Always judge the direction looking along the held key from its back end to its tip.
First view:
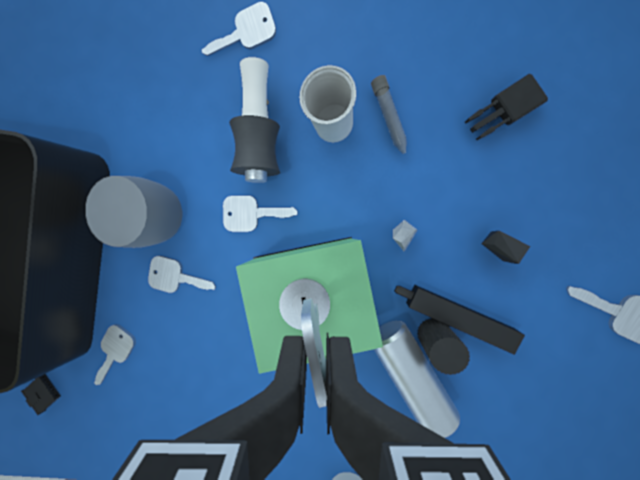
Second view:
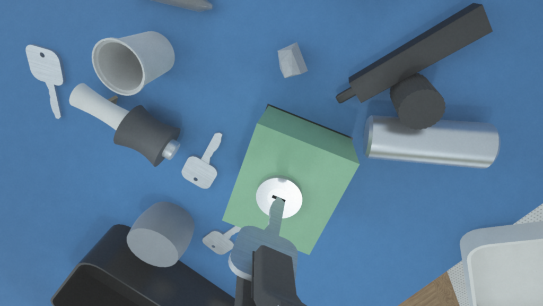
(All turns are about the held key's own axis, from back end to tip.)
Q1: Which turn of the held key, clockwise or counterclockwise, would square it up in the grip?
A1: Clockwise
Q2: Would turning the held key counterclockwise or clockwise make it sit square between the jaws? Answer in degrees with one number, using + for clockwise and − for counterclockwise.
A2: 13
